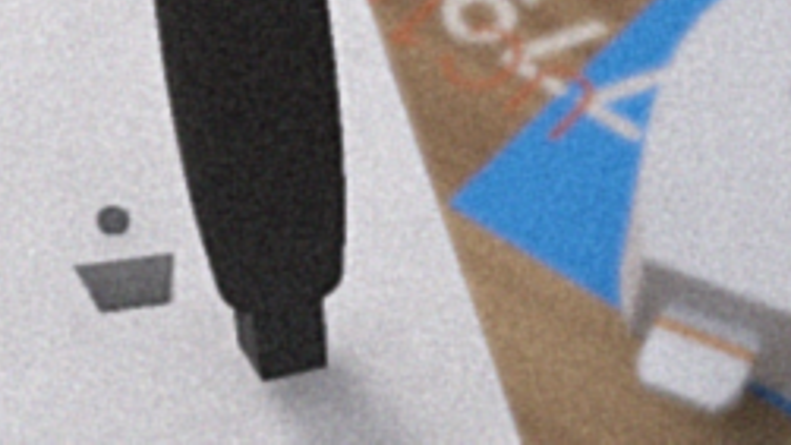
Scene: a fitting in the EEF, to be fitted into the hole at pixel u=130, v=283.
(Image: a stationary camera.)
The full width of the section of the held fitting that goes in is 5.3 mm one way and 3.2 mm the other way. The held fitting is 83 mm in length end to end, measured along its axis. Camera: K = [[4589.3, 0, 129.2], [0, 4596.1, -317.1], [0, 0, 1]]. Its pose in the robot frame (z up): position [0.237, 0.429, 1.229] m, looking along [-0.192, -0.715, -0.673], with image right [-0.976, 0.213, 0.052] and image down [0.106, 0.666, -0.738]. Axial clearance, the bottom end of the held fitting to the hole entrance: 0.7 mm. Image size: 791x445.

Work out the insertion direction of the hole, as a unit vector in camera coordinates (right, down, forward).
[-0.05, 0.74, 0.67]
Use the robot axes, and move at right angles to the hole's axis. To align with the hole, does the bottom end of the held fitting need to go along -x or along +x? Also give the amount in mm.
+x, 7.6 mm
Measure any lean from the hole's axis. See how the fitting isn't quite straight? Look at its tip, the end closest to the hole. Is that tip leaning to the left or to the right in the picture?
Right
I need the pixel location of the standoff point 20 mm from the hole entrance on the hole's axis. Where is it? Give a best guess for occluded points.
(149, 46)
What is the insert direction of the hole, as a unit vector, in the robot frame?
[0.00, 0.00, -1.00]
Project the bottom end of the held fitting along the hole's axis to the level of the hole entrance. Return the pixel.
(287, 364)
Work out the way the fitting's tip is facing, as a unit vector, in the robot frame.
[-0.14, 0.13, -0.98]
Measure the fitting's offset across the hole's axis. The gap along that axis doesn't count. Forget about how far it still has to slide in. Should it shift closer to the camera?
No
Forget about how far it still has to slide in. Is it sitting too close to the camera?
Yes
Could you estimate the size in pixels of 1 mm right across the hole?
17.3
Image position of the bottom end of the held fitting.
(288, 356)
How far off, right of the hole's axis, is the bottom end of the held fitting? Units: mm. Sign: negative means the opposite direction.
9.5
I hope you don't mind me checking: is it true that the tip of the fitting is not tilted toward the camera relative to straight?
No
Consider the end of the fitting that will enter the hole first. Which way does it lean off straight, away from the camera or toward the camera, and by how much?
Toward the camera, 4°
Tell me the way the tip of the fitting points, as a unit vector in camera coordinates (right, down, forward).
[0.12, 0.79, 0.60]
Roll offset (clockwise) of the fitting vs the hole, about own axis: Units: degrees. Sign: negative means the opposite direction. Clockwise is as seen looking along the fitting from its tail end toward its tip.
1
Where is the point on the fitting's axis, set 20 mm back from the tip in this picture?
(253, 96)
